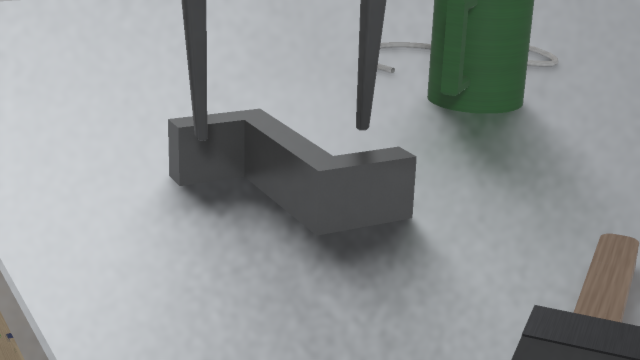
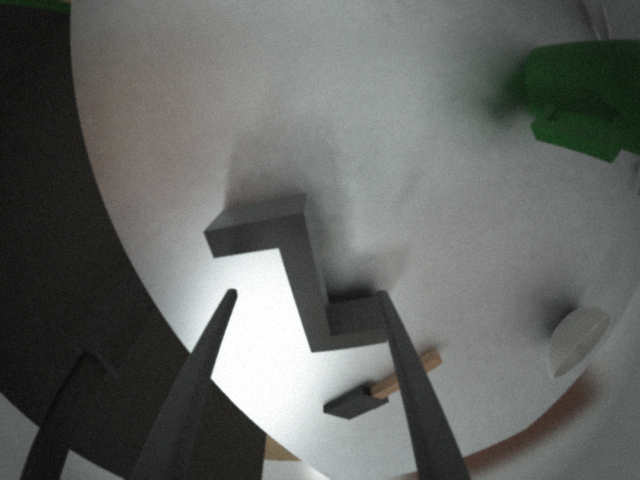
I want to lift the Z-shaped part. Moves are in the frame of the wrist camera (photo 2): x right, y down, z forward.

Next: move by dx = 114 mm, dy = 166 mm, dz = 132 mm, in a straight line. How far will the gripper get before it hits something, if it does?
About 145 mm
